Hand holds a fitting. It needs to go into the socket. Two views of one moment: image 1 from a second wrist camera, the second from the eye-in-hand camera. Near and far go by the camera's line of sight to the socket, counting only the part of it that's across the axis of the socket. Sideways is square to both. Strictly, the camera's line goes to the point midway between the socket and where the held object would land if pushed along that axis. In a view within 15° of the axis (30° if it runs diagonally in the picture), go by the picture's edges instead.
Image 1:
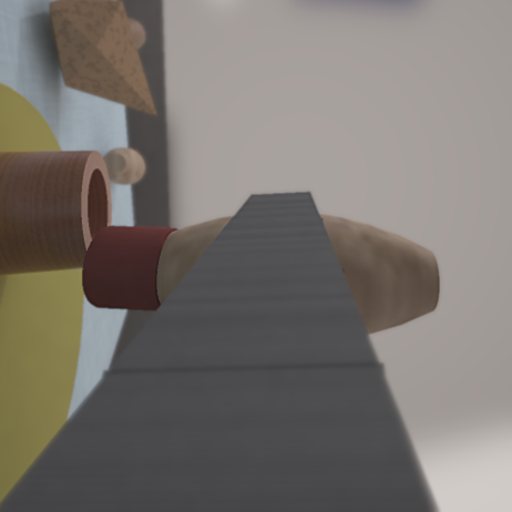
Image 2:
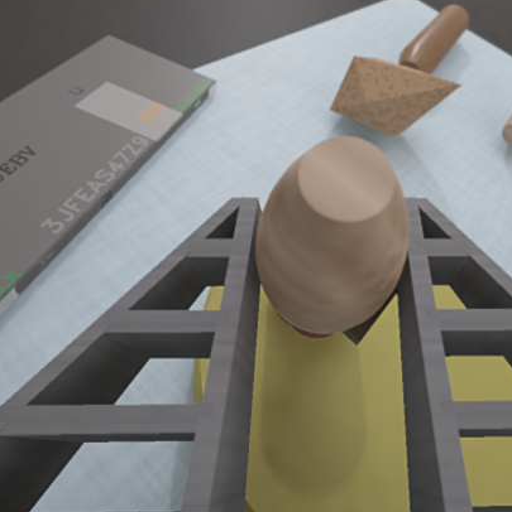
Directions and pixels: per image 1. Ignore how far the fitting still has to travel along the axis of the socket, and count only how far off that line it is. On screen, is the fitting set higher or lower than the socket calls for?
lower

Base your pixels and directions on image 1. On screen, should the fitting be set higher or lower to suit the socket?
higher

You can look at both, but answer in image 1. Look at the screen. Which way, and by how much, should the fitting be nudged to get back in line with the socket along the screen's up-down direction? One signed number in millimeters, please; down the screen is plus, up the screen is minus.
-11.4 mm

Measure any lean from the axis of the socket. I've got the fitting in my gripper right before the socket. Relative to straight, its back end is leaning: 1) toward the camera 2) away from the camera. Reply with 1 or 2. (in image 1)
1

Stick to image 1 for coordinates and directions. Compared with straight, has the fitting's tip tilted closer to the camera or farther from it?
Farther from the camera.

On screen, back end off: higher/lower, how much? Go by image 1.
Lower, 6°

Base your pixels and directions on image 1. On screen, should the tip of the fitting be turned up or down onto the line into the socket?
down

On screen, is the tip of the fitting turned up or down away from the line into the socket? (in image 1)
up

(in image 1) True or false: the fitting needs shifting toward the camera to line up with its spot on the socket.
False

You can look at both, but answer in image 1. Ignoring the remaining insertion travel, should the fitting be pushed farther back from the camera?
Yes.

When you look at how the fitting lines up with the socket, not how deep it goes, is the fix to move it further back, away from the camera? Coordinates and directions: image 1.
Yes
